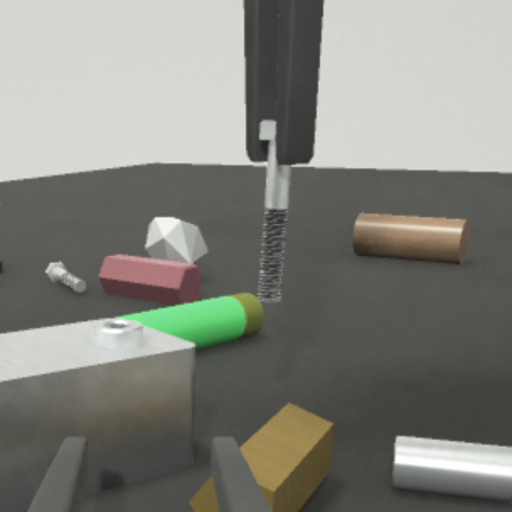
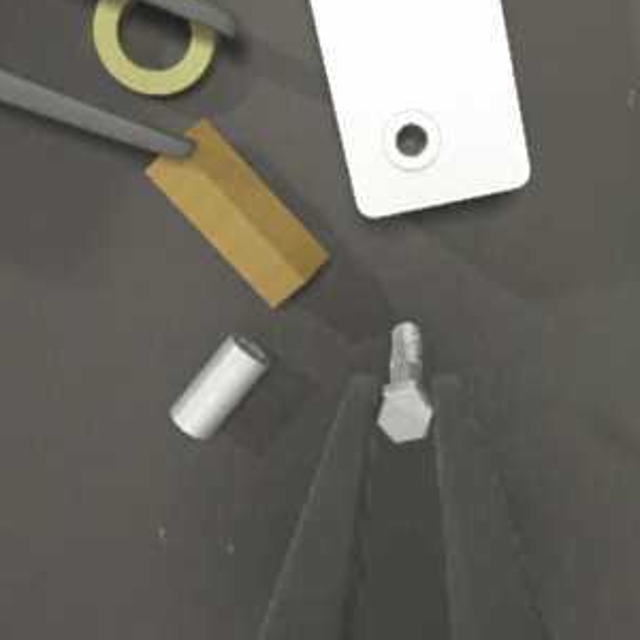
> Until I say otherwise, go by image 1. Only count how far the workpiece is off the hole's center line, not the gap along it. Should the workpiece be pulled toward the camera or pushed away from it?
pulled
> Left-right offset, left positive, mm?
-36.9 mm
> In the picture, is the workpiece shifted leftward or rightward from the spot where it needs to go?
It's shifted rightward.
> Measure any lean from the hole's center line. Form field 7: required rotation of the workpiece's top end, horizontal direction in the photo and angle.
Left, 2°
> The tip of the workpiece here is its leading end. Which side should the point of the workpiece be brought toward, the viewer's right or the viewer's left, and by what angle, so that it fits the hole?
The viewer's right, 2°
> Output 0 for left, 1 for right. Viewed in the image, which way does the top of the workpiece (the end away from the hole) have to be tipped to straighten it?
0
